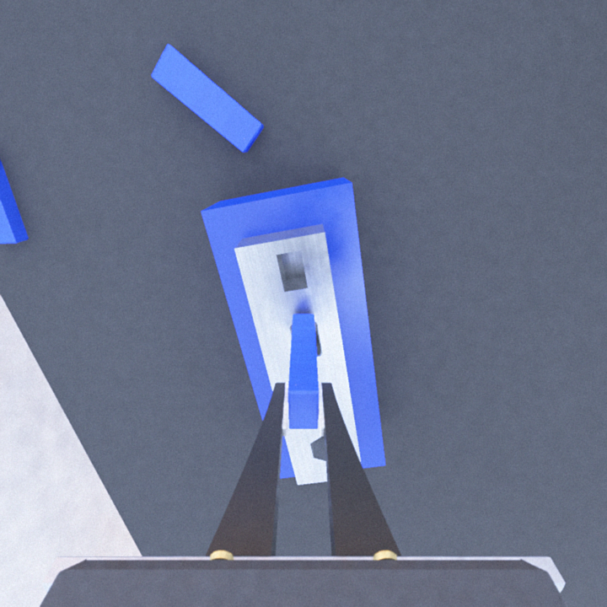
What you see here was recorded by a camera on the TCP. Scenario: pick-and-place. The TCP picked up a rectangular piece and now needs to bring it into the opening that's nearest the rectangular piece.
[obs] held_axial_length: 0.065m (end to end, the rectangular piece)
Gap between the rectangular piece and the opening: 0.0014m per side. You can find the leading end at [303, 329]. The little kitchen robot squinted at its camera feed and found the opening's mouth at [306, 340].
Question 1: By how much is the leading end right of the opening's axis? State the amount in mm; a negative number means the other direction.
-2

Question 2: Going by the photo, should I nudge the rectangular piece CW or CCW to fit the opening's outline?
Nudge it 10° CCW.

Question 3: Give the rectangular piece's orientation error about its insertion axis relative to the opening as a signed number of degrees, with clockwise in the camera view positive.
10°

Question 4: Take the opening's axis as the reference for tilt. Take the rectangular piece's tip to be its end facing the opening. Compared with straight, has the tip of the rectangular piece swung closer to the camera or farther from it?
closer

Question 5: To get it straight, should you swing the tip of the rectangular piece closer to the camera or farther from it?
farther

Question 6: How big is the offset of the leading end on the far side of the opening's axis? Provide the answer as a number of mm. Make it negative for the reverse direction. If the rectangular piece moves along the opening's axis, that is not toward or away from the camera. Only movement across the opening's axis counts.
-9

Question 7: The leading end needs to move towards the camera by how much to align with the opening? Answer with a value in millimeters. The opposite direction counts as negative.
-9

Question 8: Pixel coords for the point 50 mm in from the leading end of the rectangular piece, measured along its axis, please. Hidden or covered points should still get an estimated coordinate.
[303, 387]

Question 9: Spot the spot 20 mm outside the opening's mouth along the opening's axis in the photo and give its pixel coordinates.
[306, 359]

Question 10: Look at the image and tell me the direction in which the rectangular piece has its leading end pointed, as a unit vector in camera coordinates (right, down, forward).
[0.00, -0.44, 0.90]

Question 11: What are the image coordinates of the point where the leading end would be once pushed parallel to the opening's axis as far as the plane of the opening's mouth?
[303, 327]
